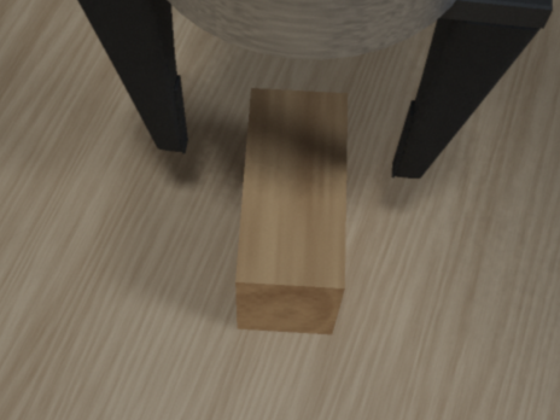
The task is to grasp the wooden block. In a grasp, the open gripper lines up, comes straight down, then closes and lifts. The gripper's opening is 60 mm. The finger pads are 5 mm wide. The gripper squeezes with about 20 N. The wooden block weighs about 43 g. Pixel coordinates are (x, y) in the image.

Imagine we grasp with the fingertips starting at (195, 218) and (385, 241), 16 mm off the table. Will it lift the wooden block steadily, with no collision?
Yes.
